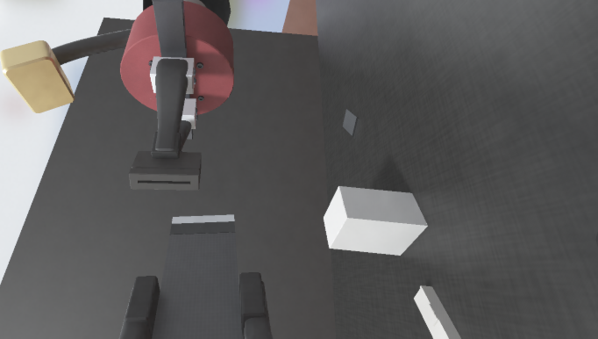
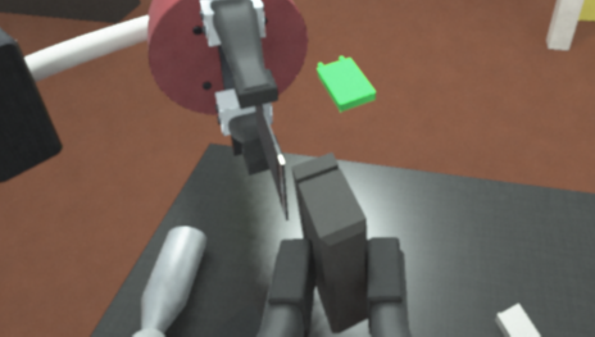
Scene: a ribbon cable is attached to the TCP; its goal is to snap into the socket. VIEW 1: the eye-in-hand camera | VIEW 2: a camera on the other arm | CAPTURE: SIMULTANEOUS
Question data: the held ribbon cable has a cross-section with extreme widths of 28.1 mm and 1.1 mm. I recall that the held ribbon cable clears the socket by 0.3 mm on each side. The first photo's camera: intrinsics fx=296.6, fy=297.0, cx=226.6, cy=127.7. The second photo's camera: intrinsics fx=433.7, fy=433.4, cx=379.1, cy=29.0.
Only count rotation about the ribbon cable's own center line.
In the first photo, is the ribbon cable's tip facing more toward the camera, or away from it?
Away
